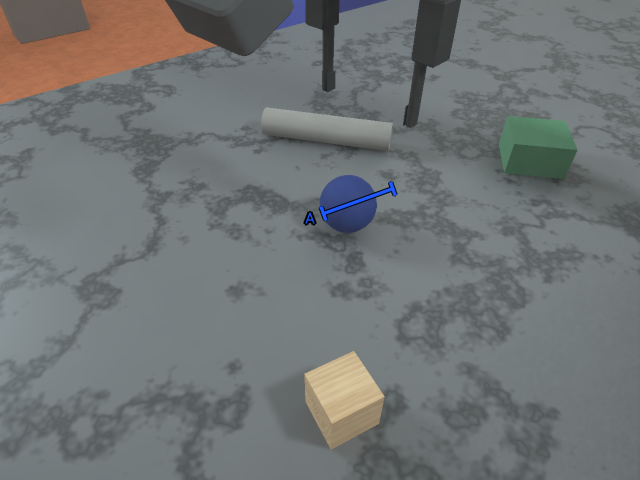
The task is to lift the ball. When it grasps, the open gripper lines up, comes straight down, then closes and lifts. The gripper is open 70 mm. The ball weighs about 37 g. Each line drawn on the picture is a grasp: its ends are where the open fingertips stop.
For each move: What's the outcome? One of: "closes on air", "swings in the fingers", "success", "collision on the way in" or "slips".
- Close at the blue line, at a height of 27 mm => success
